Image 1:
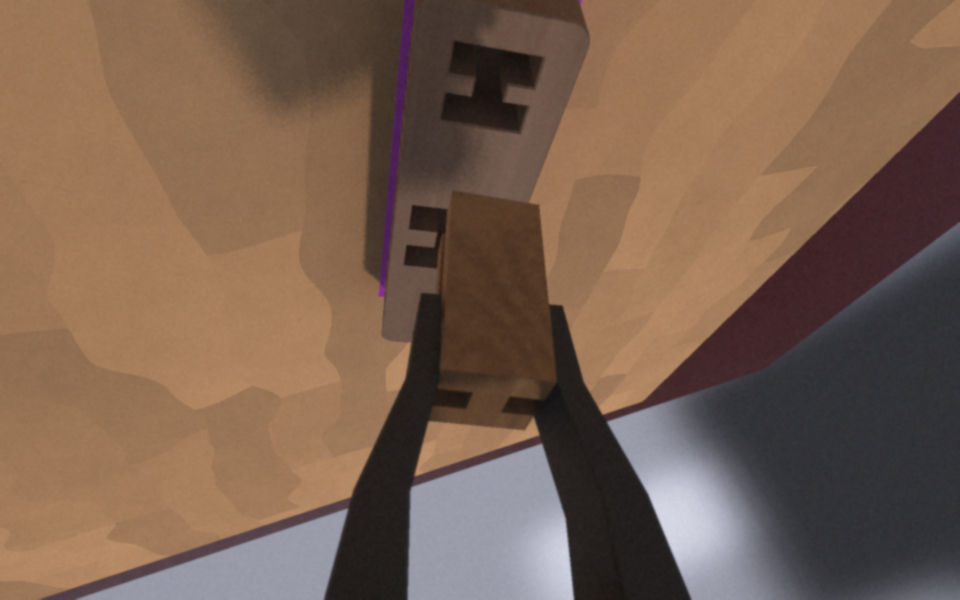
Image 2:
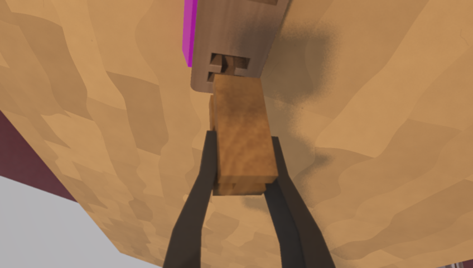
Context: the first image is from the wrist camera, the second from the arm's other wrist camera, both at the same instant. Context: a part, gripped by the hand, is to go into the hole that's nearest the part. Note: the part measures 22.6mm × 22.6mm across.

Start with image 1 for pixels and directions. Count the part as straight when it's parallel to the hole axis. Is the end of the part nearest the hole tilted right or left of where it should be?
right
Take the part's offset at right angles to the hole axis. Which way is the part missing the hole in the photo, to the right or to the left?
It's missing it to the left.
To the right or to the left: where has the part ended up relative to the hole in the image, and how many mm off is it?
To the left, 3.8 mm
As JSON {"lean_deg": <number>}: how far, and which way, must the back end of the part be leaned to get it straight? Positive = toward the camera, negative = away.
{"lean_deg": -4}
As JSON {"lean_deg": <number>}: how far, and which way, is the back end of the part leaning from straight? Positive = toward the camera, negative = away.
{"lean_deg": 4}
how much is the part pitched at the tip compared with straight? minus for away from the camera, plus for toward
-4°
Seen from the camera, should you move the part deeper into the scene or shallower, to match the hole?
Shallower
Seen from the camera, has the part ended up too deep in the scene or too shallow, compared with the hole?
Too deep
